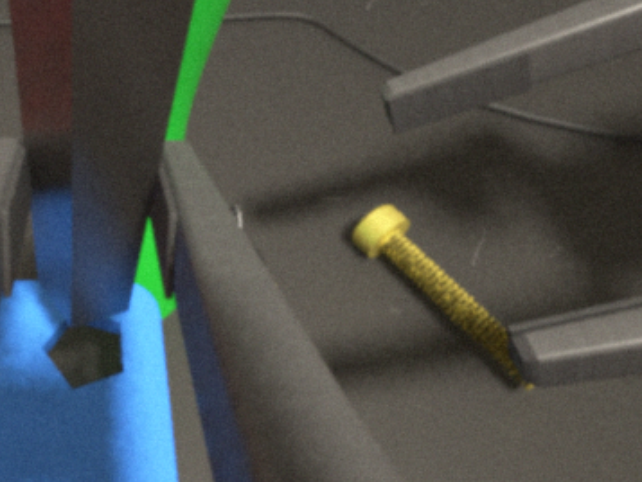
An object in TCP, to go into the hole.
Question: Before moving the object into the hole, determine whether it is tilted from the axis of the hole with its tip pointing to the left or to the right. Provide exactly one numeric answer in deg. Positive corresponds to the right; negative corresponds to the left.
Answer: -1
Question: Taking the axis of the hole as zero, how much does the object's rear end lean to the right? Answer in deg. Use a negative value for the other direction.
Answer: 1
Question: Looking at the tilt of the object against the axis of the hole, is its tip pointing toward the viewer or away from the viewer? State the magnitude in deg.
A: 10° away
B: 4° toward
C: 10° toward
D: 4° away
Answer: A
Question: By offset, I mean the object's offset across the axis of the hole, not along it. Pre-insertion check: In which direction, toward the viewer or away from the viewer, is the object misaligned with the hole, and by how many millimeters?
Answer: Away from the viewer, 2 mm
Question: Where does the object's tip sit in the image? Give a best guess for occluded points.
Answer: [87, 282]
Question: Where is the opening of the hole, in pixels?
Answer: [86, 347]
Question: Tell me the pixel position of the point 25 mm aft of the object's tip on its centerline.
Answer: [90, 234]
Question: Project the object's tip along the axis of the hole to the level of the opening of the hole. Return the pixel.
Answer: [87, 340]
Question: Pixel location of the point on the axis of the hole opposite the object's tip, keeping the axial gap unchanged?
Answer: [87, 290]
